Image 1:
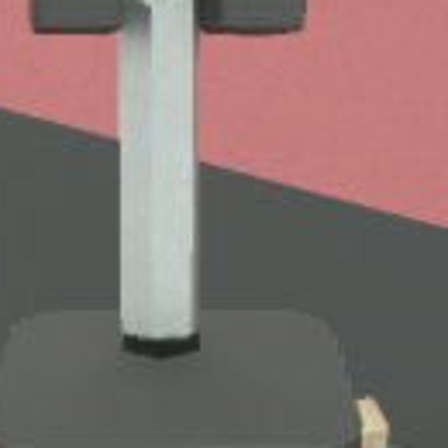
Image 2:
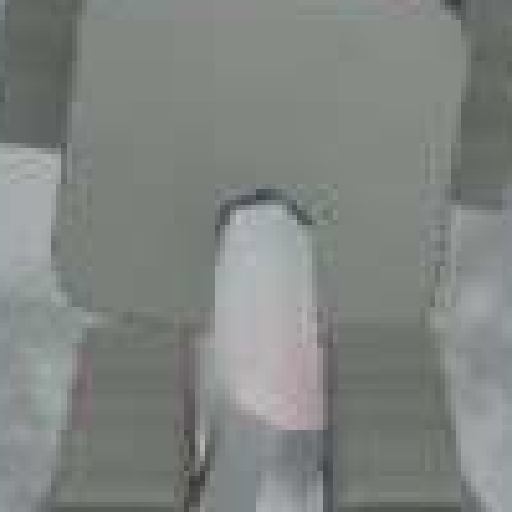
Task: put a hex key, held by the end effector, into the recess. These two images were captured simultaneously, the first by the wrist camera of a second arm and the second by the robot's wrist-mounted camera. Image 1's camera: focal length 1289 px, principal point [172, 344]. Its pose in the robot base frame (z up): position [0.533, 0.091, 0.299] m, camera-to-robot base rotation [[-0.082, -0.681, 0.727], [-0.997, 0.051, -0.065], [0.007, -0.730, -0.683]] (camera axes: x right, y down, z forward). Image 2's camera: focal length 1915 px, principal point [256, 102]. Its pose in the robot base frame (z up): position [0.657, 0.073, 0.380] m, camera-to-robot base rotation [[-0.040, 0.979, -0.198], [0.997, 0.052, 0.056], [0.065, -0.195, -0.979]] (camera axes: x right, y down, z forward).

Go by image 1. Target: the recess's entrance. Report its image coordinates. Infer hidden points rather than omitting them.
[161, 341]
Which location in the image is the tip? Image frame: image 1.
[160, 334]
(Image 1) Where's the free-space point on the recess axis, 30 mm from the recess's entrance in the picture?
[160, 60]
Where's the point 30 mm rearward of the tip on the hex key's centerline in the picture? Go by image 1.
[159, 46]
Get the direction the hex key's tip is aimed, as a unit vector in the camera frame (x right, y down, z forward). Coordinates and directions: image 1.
[0.00, 0.98, 0.21]
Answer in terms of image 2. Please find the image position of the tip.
[263, 240]
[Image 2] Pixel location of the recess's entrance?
[262, 238]
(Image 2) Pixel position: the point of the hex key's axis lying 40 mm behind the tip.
[265, 465]
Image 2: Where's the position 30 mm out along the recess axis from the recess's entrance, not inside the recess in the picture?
[273, 320]
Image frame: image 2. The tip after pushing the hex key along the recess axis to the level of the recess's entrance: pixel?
[263, 238]
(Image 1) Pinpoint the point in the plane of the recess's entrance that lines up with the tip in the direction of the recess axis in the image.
[160, 341]
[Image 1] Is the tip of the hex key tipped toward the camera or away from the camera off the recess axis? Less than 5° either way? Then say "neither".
toward
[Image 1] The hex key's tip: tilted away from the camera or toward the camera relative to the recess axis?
toward
